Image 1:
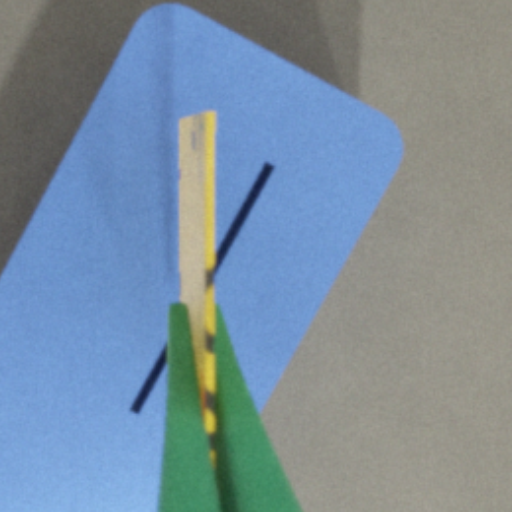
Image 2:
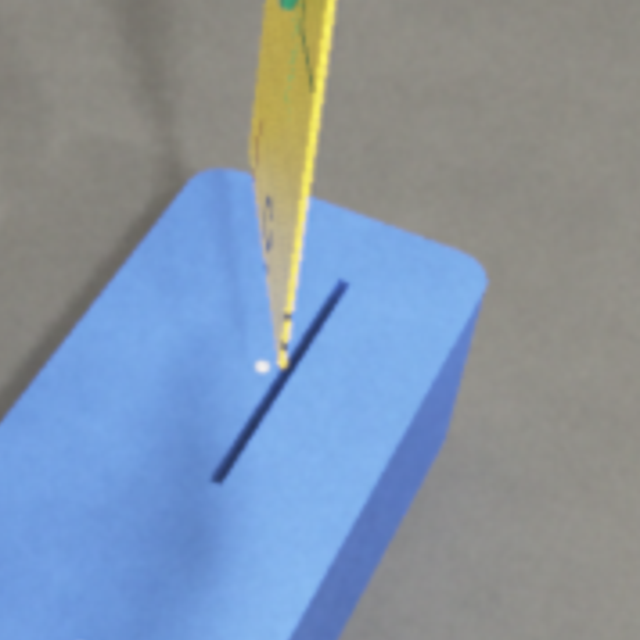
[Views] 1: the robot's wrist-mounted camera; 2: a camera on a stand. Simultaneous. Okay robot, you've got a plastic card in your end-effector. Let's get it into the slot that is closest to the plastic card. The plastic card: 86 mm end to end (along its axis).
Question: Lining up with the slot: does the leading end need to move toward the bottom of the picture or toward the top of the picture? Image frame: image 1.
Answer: down

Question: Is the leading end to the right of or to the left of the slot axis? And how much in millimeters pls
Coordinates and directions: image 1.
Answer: left, 5.2 mm

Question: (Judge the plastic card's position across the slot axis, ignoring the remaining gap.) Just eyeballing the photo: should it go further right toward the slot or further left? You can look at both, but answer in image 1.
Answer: It should go further right.

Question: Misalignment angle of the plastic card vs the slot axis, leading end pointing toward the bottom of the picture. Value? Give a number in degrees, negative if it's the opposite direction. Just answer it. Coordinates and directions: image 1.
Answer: +1

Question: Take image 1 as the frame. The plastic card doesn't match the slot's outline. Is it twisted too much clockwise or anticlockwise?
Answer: anticlockwise

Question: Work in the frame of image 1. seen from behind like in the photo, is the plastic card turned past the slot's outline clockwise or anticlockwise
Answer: anticlockwise

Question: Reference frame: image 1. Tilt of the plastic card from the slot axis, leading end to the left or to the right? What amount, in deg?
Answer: right, 2°

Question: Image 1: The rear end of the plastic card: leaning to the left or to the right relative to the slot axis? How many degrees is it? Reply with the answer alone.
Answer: left, 2°
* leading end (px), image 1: (181, 276)
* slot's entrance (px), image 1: (201, 289)
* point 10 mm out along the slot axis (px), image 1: (205, 298)
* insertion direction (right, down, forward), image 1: [0.00, -0.09, 1.00]
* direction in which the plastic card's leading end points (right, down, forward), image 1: [0.03, -0.08, 1.00]
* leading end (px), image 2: (265, 253)
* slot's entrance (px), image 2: (283, 376)
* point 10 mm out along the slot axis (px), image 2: (291, 334)
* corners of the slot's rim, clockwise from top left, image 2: (338, 279), (350, 284), (221, 484), (209, 479)
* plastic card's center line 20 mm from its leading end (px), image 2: (276, 159)
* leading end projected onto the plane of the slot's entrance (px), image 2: (249, 350)
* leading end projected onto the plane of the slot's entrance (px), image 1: (174, 259)

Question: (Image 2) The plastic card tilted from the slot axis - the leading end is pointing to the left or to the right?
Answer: right

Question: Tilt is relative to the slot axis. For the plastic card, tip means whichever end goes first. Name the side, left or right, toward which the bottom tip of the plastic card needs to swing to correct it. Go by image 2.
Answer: left
